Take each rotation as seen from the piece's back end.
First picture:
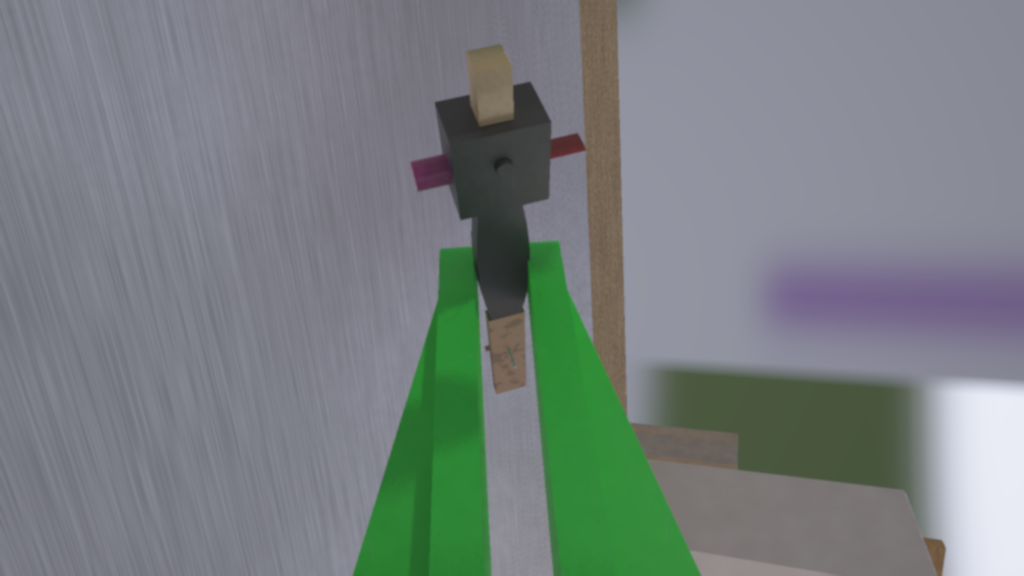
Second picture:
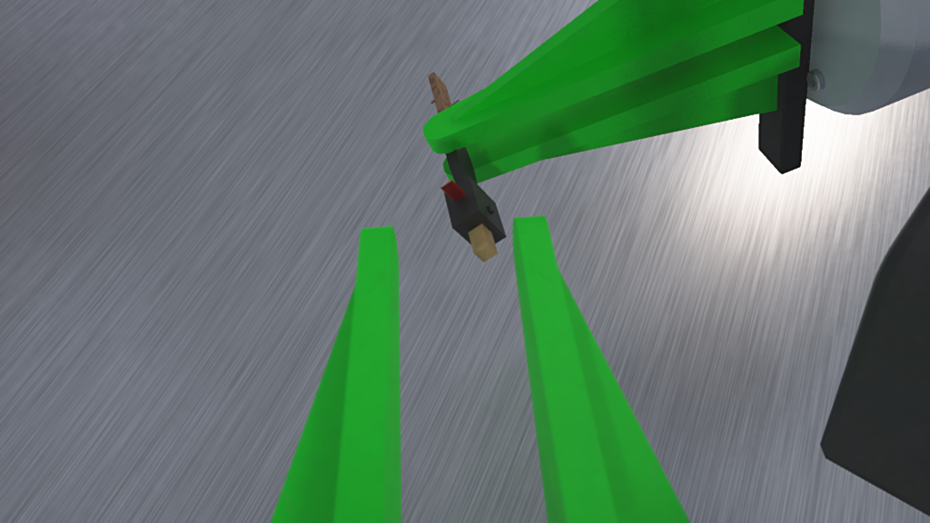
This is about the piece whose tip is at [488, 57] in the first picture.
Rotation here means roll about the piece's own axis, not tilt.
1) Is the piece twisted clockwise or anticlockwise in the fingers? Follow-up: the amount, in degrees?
Clockwise, 13°
